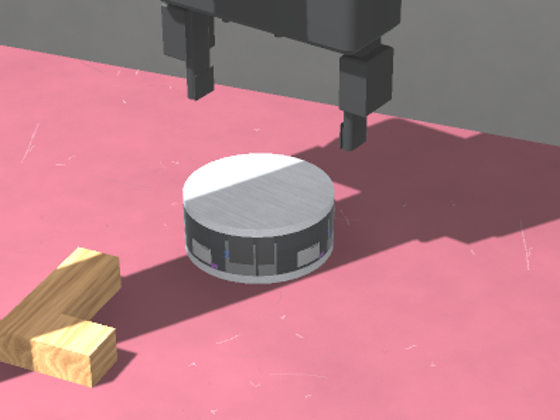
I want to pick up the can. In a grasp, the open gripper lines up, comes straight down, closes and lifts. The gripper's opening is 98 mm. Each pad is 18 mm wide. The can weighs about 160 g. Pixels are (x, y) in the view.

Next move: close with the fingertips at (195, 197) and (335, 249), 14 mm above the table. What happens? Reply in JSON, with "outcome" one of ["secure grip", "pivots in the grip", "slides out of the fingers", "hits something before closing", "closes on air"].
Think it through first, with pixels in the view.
Way in: clear.
The fingers overlap it by 21 mm from their tips.
Width at the pads: 84 mm
Once gripped, the pads press on it head-on.
Weight: about 160 g
Center of mass: (258, 216), 1 mm horizontally from the middle of where it's gripped
The pads can hold that.
Answer: {"outcome": "secure grip"}
